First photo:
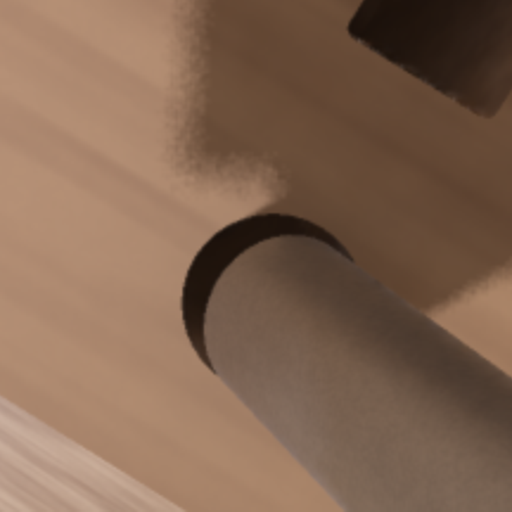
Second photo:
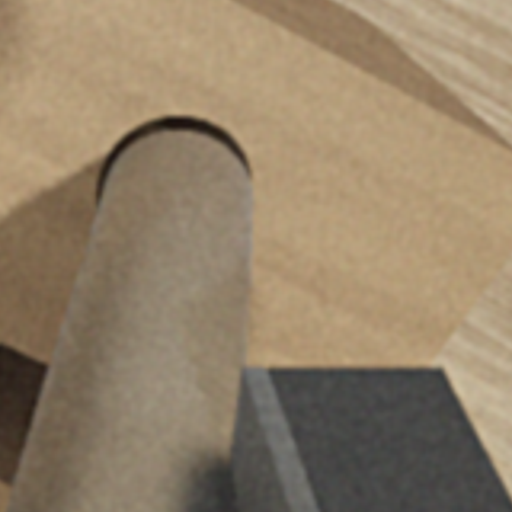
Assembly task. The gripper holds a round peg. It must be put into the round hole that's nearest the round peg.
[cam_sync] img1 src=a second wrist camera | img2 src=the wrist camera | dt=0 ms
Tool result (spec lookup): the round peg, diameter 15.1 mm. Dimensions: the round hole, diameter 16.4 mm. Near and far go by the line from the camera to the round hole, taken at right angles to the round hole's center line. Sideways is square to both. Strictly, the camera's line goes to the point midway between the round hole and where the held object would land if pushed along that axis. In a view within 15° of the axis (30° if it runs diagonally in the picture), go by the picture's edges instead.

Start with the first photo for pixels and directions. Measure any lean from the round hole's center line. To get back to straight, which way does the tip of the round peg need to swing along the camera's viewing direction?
Away from the camera
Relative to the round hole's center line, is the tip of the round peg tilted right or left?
left
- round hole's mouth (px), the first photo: [273, 304]
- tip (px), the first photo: [284, 320]
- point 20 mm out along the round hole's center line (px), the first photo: [333, 404]
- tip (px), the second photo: [178, 200]
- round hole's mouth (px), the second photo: [173, 188]
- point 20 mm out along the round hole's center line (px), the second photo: [215, 269]
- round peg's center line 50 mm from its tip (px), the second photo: [137, 435]
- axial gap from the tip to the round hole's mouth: 3.5 mm
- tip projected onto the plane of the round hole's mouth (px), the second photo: [171, 188]
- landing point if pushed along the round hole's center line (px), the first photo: [275, 305]
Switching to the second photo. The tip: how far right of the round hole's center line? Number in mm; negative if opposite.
-0.1
